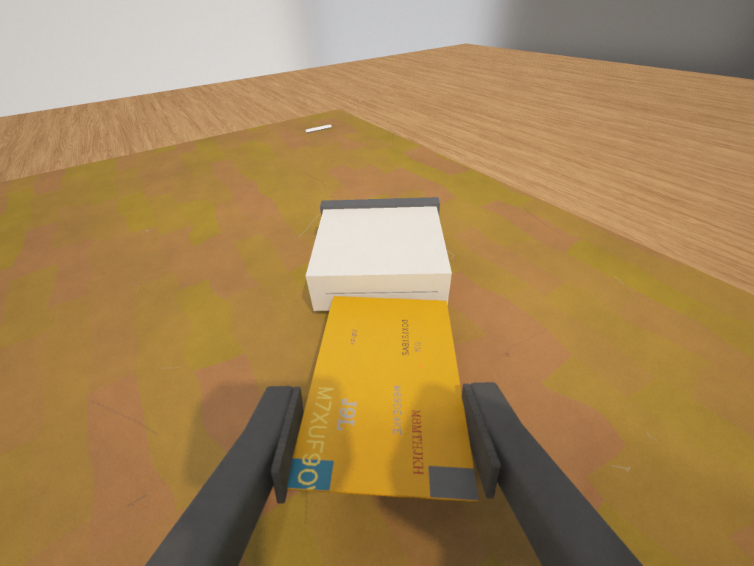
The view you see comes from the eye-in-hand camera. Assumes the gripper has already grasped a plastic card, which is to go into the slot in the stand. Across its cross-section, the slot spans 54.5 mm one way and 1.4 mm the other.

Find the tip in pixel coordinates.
(389, 298)

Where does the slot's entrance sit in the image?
(381, 293)

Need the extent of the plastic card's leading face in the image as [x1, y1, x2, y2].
[336, 295, 443, 301]

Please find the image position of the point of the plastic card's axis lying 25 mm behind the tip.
(387, 336)

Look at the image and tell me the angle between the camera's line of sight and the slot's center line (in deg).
43 deg

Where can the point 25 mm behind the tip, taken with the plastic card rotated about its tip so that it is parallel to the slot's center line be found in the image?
(390, 339)

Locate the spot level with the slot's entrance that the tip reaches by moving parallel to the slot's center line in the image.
(389, 293)

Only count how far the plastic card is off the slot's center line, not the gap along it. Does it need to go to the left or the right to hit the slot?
left

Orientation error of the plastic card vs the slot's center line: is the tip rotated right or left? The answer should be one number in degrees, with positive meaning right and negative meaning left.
2

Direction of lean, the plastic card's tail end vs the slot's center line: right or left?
left

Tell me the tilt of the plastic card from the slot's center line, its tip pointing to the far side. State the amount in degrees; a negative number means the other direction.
4

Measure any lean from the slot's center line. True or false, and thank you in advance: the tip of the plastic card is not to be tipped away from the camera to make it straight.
True

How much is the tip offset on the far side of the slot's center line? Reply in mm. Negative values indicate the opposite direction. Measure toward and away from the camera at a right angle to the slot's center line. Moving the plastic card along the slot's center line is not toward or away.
0.1
